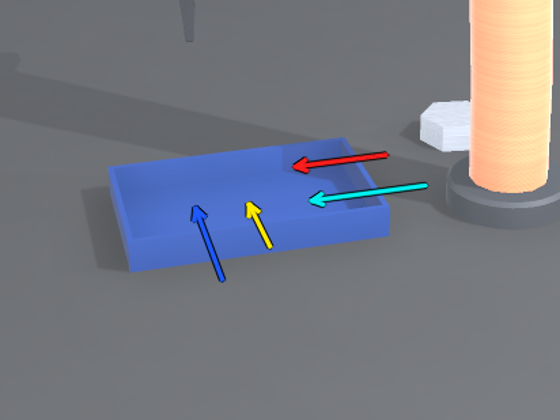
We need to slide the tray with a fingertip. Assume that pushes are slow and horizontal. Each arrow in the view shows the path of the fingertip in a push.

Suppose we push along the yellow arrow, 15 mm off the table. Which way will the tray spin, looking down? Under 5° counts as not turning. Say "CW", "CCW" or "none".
none

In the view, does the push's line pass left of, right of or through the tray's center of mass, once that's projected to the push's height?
Through it

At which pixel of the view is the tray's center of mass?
[244, 206]

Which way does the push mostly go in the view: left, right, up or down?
up
